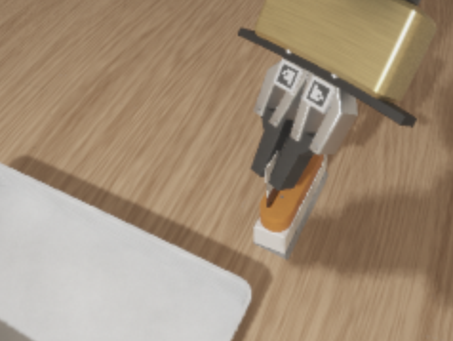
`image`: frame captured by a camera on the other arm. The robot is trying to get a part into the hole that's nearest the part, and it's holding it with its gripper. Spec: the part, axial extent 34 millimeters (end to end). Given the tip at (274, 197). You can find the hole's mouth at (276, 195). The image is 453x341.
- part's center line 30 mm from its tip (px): (272, 163)
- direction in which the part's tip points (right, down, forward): [0.15, 0.57, 0.80]
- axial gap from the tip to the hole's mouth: 1 mm
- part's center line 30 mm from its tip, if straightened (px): (274, 166)
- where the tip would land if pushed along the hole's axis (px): (274, 198)

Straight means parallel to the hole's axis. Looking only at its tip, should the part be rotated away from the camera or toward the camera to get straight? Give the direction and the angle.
Away from the camera, 6°

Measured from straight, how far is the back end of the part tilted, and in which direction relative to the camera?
6°, away from the camera

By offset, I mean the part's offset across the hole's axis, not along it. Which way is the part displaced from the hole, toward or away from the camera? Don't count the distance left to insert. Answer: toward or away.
toward

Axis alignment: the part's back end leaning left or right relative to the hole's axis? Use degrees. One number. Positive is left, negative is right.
+1

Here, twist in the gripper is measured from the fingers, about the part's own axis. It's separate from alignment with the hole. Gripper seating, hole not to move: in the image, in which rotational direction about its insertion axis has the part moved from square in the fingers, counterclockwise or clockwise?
Counterclockwise

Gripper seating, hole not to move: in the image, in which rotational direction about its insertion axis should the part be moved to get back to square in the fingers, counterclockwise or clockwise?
Clockwise
